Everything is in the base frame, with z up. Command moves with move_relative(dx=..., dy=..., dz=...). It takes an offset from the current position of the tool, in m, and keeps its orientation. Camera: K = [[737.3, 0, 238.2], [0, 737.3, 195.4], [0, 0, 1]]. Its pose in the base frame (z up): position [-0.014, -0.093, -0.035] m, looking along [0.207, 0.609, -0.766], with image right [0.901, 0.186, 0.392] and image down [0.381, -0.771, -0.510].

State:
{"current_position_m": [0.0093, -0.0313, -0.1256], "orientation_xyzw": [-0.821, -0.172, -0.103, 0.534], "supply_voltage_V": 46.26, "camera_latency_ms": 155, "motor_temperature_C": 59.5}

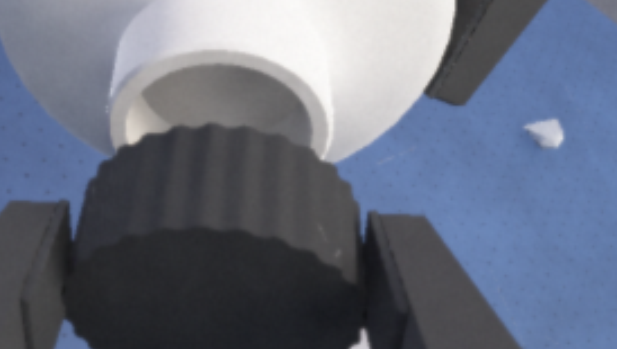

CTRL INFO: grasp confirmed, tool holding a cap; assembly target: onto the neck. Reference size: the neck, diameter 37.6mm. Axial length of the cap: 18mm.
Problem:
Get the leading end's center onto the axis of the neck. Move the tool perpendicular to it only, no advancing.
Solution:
move_relative(dx=-0.0031, dy=0.0001, dz=0.0055)
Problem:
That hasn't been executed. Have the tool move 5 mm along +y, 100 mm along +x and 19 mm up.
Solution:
move_relative(dx=0.1000, dy=0.0050, dz=0.0190)
